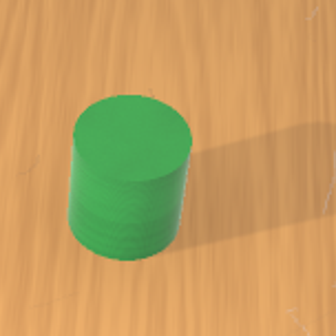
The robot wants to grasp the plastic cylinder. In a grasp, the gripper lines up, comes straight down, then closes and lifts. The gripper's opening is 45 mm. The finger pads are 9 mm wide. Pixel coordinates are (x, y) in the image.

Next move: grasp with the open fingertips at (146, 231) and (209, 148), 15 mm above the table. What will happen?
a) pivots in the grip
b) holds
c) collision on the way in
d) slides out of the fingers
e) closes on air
c
